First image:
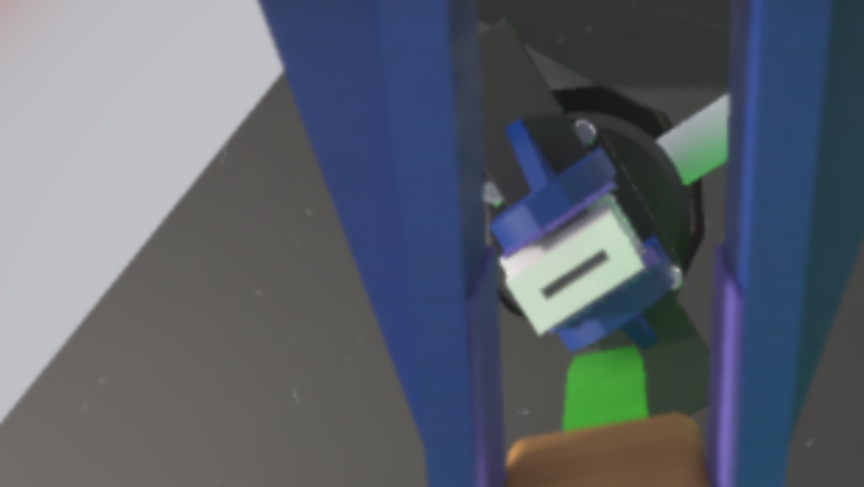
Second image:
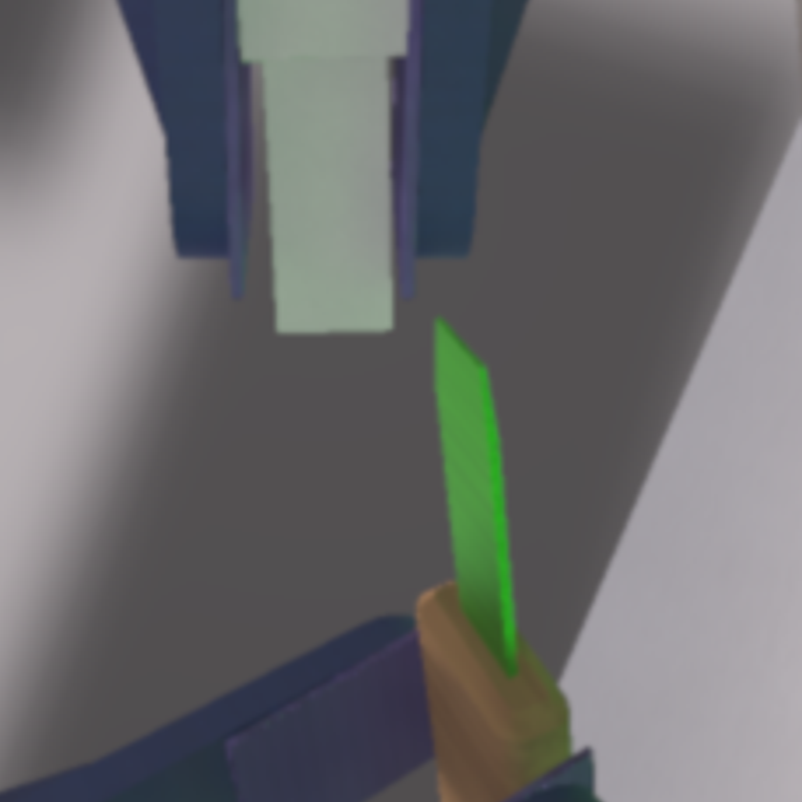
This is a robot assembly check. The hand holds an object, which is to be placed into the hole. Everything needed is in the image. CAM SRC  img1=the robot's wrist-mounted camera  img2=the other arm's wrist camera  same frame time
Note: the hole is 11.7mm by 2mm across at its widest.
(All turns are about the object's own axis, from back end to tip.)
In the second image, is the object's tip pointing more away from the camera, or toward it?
toward
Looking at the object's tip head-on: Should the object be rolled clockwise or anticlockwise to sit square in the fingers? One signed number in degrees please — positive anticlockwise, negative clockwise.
10
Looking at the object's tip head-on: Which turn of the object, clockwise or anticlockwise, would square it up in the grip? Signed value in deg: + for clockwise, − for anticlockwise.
-10
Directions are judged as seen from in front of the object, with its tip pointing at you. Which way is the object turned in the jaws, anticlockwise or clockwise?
clockwise
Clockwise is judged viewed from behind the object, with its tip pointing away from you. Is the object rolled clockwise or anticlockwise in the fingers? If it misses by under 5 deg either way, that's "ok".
anticlockwise
